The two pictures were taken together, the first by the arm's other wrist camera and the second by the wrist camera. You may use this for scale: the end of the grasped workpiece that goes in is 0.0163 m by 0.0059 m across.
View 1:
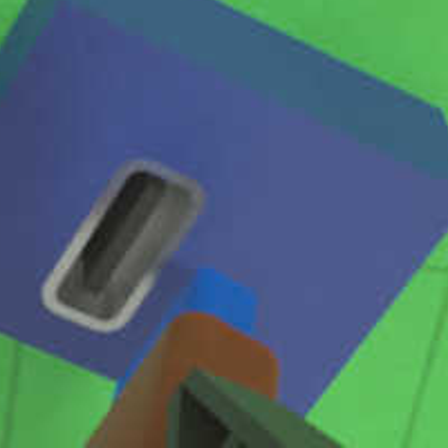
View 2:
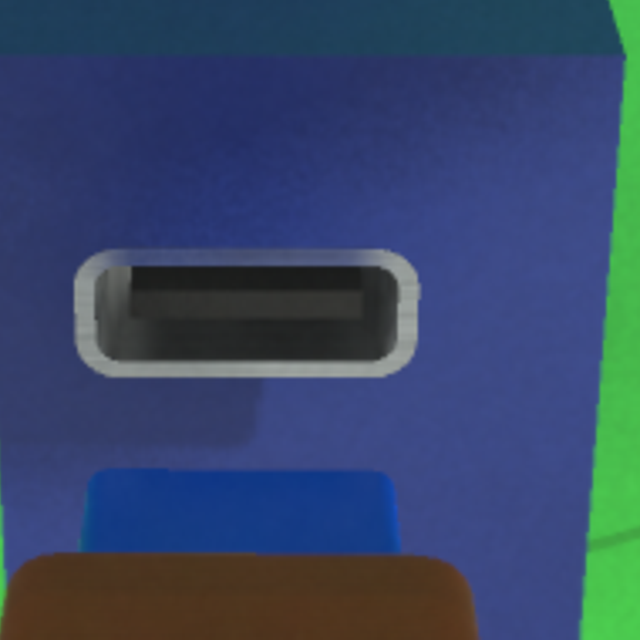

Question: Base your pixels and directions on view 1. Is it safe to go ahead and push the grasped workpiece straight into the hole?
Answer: No. Swing the grasped workpiece's back end 9° to the right and 5° away from the viewer, pivoting on its leading end. Move the grasped workpiece 5 mm to the left and 3 mm toward the viewer. Then push it straight in.

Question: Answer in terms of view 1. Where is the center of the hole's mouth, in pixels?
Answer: (122, 247)

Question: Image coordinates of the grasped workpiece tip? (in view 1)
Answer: (185, 344)

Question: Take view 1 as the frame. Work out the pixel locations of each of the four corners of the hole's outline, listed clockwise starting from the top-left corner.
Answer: (135, 164), (199, 194), (110, 325), (48, 299)

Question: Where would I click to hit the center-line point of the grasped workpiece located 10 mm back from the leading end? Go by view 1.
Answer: (168, 423)

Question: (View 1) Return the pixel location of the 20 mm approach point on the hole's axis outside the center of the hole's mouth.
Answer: (119, 410)

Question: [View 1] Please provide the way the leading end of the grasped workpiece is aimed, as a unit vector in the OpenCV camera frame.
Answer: [0.17, -0.31, 0.93]

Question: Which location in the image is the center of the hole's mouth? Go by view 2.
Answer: (246, 313)

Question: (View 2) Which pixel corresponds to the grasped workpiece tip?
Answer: (240, 517)

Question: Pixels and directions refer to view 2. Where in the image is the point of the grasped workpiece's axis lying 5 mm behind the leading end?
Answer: (240, 572)

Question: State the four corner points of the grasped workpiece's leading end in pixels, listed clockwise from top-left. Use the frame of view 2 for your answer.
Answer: (87, 465), (395, 468), (393, 568), (88, 566)

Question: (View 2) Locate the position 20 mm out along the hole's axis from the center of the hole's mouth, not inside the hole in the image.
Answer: (248, 579)

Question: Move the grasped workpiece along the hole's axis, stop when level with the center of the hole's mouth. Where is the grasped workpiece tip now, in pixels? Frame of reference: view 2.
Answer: (240, 406)

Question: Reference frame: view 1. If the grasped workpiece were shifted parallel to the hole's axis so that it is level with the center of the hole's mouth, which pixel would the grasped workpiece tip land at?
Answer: (182, 277)
